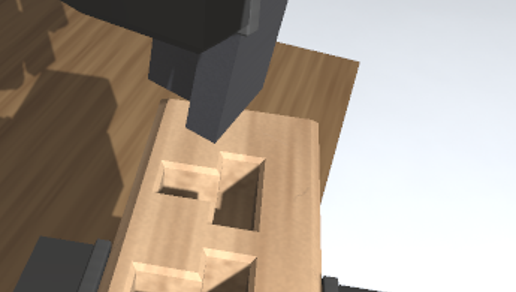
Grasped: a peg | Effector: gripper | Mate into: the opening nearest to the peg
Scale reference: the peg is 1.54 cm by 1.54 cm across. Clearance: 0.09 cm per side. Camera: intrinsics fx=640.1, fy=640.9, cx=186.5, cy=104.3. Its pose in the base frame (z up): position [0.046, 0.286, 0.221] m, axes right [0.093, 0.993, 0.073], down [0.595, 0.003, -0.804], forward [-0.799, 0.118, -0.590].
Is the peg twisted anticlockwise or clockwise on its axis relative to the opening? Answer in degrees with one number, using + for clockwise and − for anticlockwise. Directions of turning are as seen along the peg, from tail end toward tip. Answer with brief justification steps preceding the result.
Across its tip, its midline runs from (159, 74) to (236, 115)
Matched to the opening, that would run from (152, 85) to (241, 104)
So it's rolled about 22° clockwise
=> +22
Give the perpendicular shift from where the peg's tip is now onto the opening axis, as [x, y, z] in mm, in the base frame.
[-0.8, 3.9, 0.0]
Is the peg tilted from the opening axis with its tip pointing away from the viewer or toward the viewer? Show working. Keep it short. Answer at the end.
Tip at (196, 94)
10 mm back along its center line: (206, 45)
If it were straight, that would be at (202, 39)
The difference has a component of 4.6 px toward the viewer
At about 3.43 px/mm, that's 4.6 / 3.43 = 1.3 mm
Its tail end leans asin(1.3 / 10) = 7° that way, so its tip points away from the viewer
=> Away
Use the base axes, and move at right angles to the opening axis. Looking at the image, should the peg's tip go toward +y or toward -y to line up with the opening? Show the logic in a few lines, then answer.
Move to the right ≈ 3.7 mm, along [0.18, 0.98, 0.00]
Move away from the viewer ≈ 1.5 mm, along [-0.98, 0.18, -0.01]
y: 3.7 × 0.98 + 1.5 × 0.18 = 3.9 mm
=> +y
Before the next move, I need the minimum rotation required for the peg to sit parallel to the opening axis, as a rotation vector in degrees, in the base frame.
[3, -8, 0]
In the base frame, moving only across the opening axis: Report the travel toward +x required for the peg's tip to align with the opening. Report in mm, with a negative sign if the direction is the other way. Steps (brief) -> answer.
Move to the right ≈ 3.7 mm, along [0.18, 0.98, 0.00]
Move away from the viewer ≈ 1.5 mm, along [-0.98, 0.18, -0.01]
x: 3.7 × 0.18 + 1.5 × -0.98 = -0.8 mm
=> -0.8
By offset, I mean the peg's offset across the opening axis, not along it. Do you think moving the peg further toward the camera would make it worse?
Yes
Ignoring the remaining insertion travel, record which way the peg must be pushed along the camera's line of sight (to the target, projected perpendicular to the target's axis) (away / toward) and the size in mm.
Away, 1.5 mm
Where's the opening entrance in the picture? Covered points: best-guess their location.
(209, 184)
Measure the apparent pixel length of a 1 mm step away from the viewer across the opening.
3.9
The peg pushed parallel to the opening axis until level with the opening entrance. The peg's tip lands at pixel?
(187, 187)
